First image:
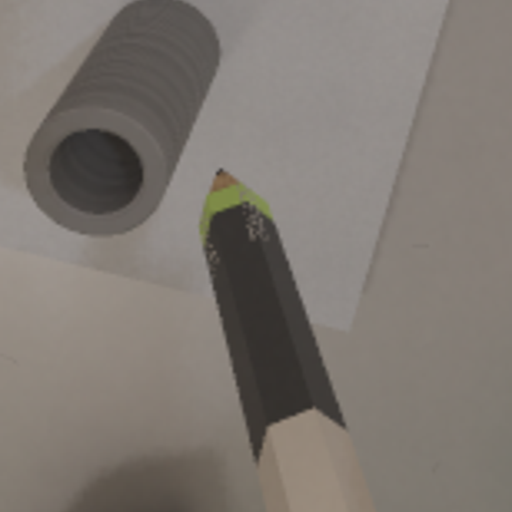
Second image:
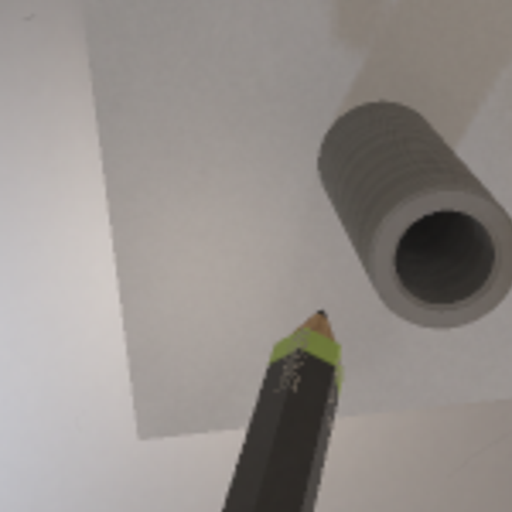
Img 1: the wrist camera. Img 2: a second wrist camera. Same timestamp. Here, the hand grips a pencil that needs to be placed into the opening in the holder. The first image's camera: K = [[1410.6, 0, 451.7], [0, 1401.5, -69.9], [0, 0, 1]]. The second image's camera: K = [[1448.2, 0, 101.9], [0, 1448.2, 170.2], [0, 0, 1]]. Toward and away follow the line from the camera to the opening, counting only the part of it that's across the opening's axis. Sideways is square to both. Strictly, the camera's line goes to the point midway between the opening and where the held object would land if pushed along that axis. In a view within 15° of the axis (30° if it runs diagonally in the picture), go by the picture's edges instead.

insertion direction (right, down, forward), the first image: [0.00, -0.28, 0.96]

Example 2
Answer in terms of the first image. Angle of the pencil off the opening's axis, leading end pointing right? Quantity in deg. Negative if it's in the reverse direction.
-15

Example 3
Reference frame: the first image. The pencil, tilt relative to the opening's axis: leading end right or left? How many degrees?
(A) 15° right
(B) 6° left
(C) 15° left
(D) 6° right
C
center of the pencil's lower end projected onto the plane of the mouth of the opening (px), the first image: x=220, y=171
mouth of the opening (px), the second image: x=445, y=259
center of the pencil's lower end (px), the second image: x=321, y=312
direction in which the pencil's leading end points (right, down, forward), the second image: [0.26, -0.37, 0.89]
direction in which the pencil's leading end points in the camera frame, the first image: [-0.28, -0.27, 0.92]
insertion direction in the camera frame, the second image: [0.00, -0.28, 0.96]
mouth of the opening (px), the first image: x=94, y=174

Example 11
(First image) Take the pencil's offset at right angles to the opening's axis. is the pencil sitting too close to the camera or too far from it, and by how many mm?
too close to the camera, 5.9 mm
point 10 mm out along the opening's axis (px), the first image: x=69, y=220
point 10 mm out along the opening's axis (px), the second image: x=470, y=296
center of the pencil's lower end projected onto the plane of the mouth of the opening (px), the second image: x=321, y=311
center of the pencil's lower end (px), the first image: x=220, y=172
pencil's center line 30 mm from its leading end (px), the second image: x=276, y=482
